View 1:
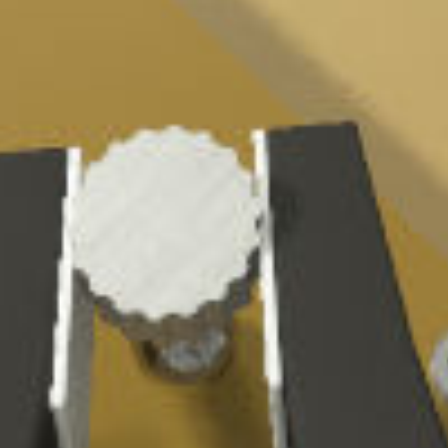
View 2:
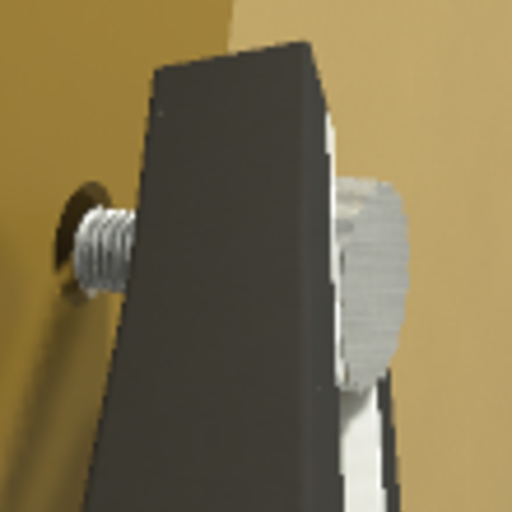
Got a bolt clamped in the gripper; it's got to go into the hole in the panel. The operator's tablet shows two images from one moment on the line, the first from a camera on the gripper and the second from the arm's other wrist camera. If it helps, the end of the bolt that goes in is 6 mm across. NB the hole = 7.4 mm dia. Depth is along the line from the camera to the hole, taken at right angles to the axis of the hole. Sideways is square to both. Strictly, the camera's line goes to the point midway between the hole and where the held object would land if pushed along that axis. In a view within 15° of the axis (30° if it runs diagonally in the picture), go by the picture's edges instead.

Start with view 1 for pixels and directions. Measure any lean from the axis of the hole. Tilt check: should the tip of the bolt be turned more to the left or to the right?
right

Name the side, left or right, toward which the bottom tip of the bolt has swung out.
left
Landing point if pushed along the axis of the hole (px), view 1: x=191, y=335
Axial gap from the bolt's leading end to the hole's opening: 0.3 mm
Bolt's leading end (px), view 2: x=90, y=247

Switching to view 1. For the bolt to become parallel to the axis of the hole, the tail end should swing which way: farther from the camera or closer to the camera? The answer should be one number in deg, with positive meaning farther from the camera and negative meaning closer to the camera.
0.0

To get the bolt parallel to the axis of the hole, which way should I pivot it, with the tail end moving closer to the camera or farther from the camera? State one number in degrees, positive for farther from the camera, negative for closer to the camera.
0.0
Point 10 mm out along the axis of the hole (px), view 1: x=170, y=293

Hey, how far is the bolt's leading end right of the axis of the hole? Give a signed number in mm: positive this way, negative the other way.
+0.5
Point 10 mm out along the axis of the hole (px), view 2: x=199, y=256
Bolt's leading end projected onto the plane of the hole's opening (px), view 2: x=87, y=247
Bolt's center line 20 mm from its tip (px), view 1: x=169, y=238
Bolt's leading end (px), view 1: x=191, y=334
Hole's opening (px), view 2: x=85, y=243
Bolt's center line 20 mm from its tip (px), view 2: x=329, y=279
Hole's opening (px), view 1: x=186, y=336

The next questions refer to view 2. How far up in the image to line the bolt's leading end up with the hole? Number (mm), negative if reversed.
+0.3
